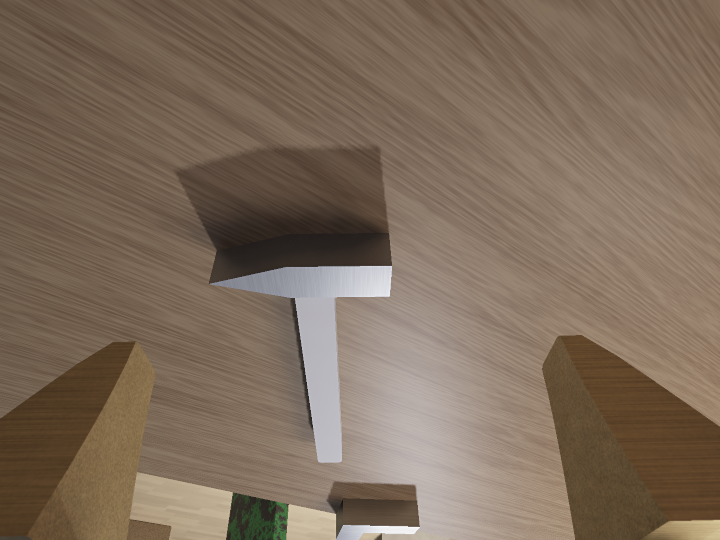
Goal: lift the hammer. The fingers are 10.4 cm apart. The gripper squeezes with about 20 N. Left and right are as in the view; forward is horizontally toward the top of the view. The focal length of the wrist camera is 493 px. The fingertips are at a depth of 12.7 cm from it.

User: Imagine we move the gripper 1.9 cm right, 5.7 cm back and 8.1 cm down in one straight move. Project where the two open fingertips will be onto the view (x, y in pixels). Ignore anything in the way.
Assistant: (277, 272) and (505, 269)

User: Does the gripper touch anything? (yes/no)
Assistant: yes

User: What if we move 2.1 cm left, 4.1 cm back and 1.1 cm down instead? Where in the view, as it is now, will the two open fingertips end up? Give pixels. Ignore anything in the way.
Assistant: (131, 398) and (443, 393)

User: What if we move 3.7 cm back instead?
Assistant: (184, 422) and (516, 416)
